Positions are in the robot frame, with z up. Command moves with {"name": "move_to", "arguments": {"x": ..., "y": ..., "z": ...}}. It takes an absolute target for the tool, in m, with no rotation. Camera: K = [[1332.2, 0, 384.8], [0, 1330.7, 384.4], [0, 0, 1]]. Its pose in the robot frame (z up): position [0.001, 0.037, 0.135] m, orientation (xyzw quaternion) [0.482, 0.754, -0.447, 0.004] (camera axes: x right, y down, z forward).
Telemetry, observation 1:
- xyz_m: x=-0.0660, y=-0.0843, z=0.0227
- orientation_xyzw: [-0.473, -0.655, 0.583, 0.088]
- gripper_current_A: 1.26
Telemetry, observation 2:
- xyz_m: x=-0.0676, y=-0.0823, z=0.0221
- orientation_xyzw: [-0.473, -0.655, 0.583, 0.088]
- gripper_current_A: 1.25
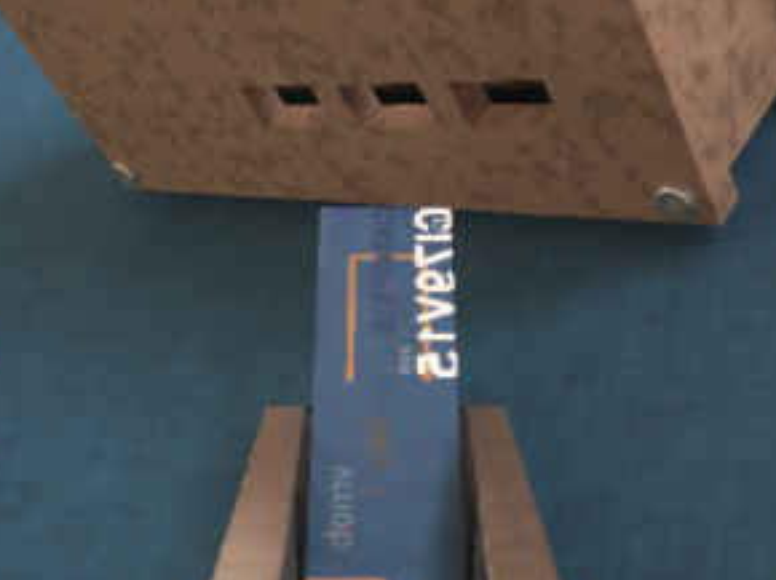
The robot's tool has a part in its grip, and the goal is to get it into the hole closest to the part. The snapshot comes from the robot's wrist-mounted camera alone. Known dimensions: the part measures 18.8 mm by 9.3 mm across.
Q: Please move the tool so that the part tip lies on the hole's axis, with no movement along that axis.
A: {"name": "move_to", "arguments": {"x": -0.0676, "y": -0.0825, "z": 0.0184}}
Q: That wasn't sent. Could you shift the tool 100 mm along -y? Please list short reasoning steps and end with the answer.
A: Now at x=-0.0676, y=-0.0823, z=0.0221
Move by x=0.0000, y=-0.1000, z=0.0000
x: -0.0676 + 0.0000 = -0.0676
y: -0.0823 - 0.1000 = -0.1823
z: 0.0221 + 0.0000 = 0.0221
=> {"name": "move_to", "arguments": {"x": -0.0676, "y": -0.1823, "z": 0.0221}}
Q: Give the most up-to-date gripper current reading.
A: 1.25 A
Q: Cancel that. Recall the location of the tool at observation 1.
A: x=-0.0660, y=-0.0843, z=0.0227
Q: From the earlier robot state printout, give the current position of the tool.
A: x=-0.0676, y=-0.0823, z=0.0221
